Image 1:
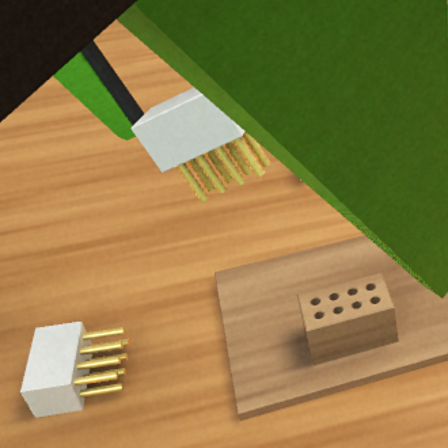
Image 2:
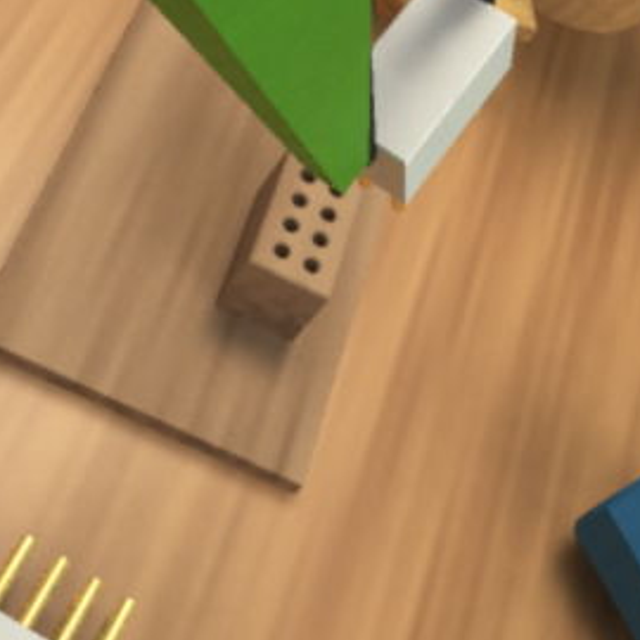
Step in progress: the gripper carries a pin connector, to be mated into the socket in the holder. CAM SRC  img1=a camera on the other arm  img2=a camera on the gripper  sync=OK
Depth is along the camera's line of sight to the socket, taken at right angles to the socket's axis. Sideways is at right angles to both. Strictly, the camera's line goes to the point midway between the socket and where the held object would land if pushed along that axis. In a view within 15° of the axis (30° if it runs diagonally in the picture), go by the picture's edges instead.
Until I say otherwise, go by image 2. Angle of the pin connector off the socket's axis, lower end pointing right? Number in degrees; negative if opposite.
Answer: 15
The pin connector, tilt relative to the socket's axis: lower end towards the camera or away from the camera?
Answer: away
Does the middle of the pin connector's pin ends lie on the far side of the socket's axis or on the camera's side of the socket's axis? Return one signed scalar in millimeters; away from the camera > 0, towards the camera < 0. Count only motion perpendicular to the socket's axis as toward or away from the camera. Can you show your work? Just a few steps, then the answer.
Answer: Image 2: lower end at (419,145), socket at (310,219)
Image 1: lower end at (235,182), socket at (345,300)
Let g be the gap along the axis, d the offset away from image 2's camera, and s the offset to the right in image 2
s ≈ 5.1 mm
In image 2 it looks 15.3 mm out along the axis: 0.63 g + 0.78 d - 0.01 s = 15.3
In image 1 it looks -19.7 mm across the axis (right is positive): 0.98 d - 0.2 s = -19.7
Solving: g = 48.0 mm, d = -19.1 mm
Answer: -19.1
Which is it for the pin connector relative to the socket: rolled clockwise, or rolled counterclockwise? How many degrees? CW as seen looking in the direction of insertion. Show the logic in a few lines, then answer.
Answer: Across its lower end, its midline runs from (396,130) to (442,160)
Matched to the socket, that would run from (392,137) to (445,152)
So it's rolled about 19° clockwise
Answer: clockwise, 19°
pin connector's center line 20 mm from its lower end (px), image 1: (186,109)
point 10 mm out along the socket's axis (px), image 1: (340,274)
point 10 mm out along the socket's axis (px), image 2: (336,185)
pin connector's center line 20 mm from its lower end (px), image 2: (420,74)
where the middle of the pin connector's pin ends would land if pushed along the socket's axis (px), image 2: (271,320)
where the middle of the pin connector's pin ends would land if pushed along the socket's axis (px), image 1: (271,318)
